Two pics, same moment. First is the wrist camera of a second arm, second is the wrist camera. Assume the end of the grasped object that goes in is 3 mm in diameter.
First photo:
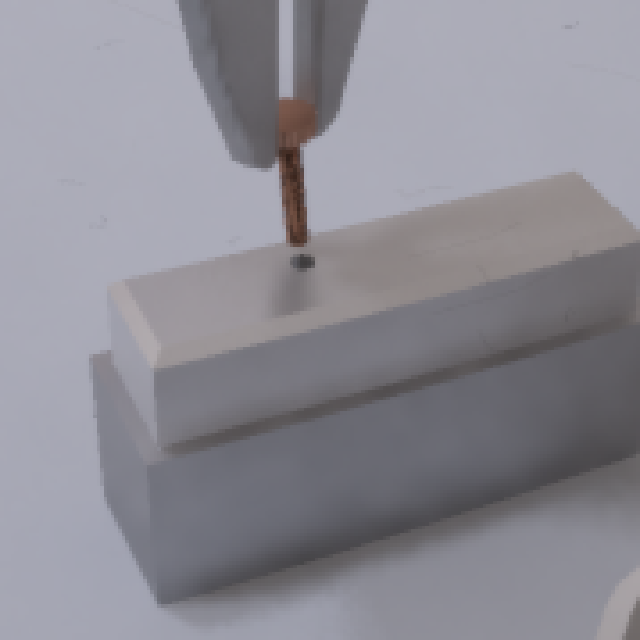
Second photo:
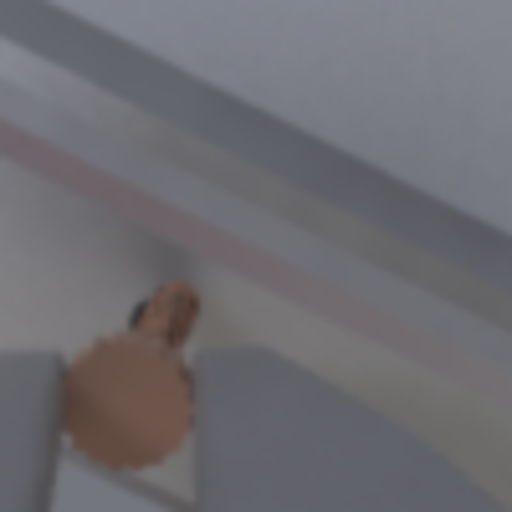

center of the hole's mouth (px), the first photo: (302, 262)
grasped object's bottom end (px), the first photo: (298, 240)
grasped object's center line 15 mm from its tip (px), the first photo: (289, 147)
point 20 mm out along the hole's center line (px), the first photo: (303, 126)
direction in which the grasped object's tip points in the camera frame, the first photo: [0.03, 0.81, 0.59]
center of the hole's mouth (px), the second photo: (155, 323)
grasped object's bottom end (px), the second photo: (176, 303)
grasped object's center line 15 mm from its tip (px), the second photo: (139, 379)
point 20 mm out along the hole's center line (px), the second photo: (152, 425)
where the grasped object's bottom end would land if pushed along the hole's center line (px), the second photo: (176, 295)
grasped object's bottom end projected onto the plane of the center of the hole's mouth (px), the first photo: (297, 252)
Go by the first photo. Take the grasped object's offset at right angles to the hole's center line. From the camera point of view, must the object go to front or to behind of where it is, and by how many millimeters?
To front, 2.1 mm
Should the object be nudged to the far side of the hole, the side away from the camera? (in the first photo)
No
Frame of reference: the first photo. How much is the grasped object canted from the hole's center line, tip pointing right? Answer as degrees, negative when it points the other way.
4
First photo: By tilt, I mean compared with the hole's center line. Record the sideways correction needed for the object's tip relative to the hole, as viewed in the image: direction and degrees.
Left, 4°
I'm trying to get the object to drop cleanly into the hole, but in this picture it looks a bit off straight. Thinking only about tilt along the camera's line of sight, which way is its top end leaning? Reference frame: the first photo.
Toward the camera
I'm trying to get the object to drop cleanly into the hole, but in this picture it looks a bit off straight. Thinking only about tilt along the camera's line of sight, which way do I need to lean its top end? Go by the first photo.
Away from the camera
